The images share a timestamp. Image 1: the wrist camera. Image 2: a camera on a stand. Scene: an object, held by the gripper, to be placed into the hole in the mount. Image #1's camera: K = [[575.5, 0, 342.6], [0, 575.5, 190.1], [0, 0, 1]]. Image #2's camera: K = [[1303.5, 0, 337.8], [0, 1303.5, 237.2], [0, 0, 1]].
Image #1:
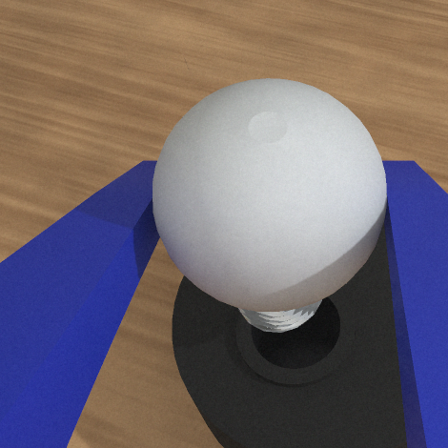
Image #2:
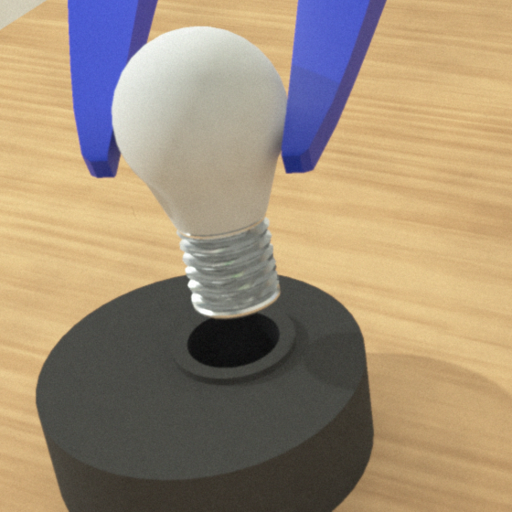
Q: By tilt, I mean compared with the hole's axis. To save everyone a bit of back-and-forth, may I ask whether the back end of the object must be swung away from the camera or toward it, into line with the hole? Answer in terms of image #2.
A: Toward
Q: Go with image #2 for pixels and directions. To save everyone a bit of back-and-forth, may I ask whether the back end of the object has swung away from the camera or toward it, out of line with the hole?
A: Away
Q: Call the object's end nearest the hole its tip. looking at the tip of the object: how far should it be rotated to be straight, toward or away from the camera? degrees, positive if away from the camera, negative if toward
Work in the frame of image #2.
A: +10°
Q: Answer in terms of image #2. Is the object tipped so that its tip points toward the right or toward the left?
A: Its tip points toward the right.
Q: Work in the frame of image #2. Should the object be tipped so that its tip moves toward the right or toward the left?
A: Its tip should move toward the left.
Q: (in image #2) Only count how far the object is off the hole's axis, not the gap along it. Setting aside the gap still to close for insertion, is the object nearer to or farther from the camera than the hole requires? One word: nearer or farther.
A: nearer
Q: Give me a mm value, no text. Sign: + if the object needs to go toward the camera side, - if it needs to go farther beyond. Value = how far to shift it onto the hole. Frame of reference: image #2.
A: -4.1
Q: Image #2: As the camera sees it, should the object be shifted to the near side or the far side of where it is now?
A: the far side
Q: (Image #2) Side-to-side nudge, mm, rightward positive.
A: -3.0 mm
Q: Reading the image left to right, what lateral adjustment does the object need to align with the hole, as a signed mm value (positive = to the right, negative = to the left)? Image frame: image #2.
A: -3.0 mm
